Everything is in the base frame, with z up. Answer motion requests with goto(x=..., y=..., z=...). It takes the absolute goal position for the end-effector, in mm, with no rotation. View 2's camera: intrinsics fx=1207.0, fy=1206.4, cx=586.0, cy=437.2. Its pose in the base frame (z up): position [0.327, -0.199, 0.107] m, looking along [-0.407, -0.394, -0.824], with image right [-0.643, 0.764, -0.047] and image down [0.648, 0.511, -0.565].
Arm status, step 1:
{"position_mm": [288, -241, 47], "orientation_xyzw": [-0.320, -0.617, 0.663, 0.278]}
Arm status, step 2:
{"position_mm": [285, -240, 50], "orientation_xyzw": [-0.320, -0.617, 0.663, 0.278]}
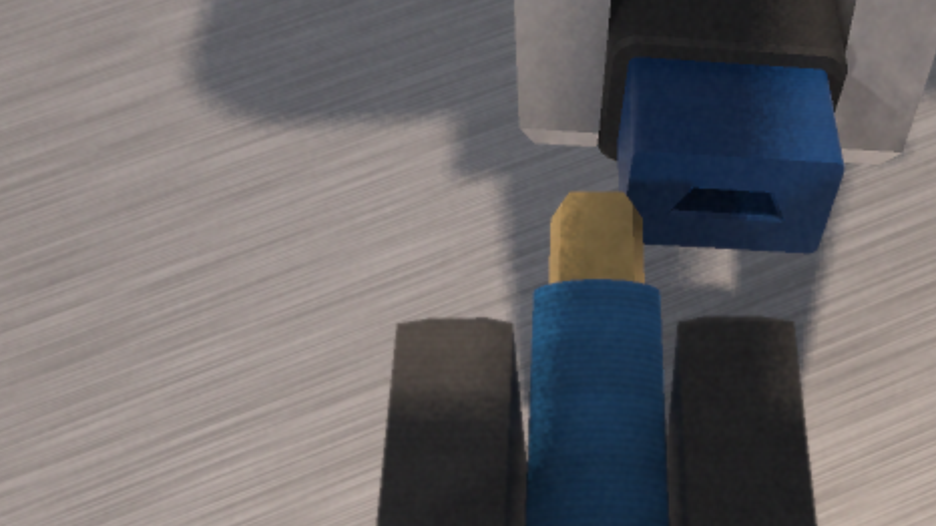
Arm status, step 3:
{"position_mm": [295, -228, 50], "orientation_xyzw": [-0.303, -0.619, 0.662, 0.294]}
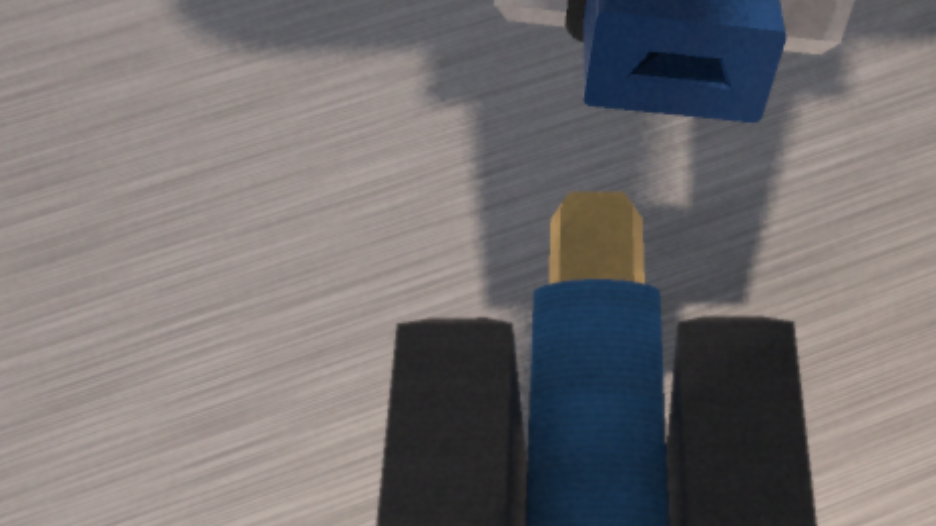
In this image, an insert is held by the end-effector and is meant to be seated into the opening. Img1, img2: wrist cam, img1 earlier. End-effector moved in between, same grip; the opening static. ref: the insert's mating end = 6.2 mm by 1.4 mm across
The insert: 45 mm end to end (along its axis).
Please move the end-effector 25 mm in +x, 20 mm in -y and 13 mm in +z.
goto(x=320, y=-248, z=63)
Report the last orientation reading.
[-0.303, -0.619, 0.662, 0.294]
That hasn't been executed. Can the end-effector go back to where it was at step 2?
goto(x=285, y=-240, z=50)
